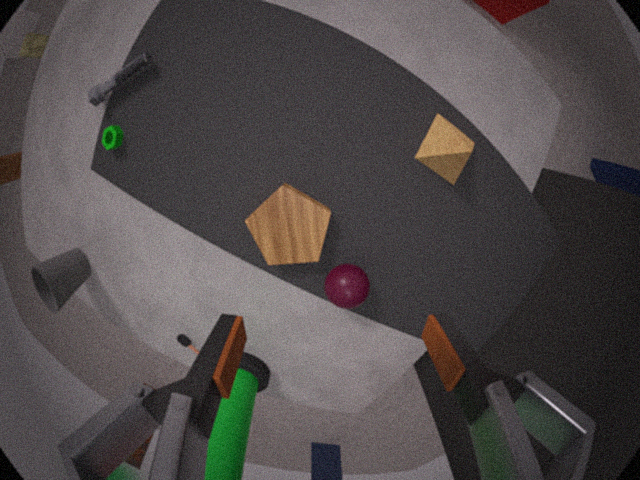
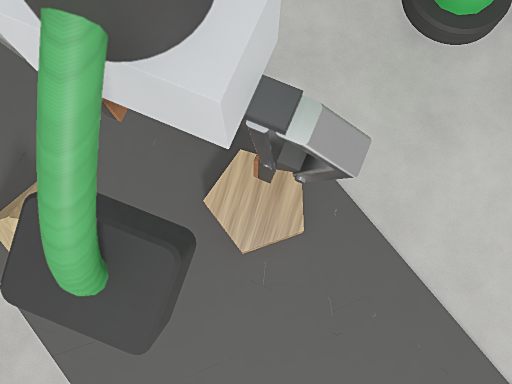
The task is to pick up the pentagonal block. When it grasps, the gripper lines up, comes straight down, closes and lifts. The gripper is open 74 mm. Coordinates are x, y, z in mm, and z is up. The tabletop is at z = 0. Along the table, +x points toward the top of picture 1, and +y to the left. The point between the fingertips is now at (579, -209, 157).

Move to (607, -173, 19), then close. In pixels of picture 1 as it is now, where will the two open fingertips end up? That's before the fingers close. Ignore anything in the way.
(244, 194) and (326, 194)

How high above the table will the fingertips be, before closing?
19 mm

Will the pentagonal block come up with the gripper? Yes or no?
No

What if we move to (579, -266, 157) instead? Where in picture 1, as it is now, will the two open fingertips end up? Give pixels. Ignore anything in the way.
(387, 326) and (515, 309)

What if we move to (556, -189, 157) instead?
(215, 358) and (372, 365)

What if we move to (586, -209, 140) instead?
(251, 291) and (415, 291)

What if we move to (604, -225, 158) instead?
(280, 277) and (473, 275)
